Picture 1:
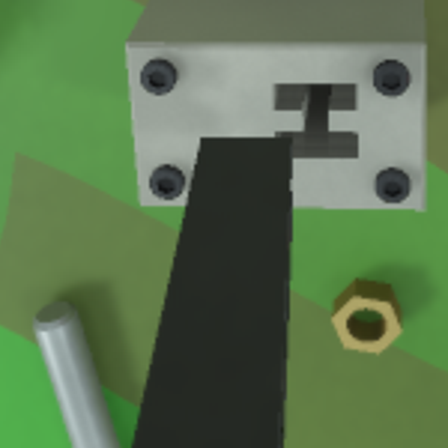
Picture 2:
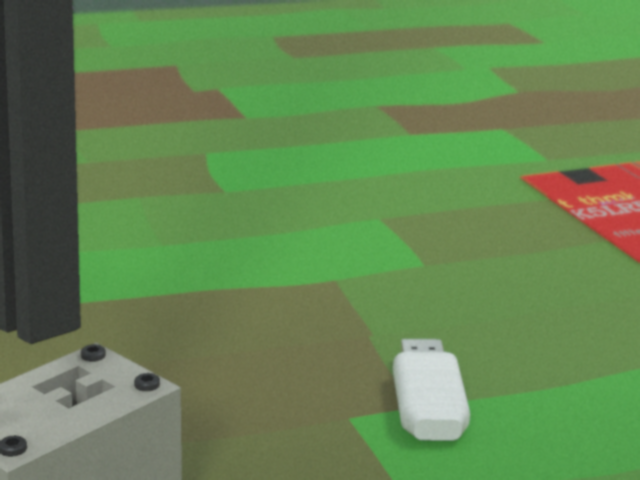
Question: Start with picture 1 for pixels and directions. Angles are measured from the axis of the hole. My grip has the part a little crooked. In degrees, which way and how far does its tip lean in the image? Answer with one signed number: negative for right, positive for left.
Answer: 4°
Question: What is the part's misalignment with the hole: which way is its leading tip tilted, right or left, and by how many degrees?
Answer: Left, 4 degrees
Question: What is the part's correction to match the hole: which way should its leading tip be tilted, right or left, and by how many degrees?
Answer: Right, 4 degrees
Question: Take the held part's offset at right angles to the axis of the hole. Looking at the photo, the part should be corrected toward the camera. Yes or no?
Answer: Yes
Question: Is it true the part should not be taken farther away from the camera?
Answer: Yes
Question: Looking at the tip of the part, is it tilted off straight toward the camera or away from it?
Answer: Away
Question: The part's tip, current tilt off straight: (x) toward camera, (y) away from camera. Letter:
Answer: y
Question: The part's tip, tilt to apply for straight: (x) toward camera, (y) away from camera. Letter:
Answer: x
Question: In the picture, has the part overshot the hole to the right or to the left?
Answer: It has overshot to the left.
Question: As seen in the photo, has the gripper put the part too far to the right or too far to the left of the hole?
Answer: It has put it too far to the left.
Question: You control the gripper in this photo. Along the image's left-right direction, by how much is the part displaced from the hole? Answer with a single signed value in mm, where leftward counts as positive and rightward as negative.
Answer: +8.7 mm
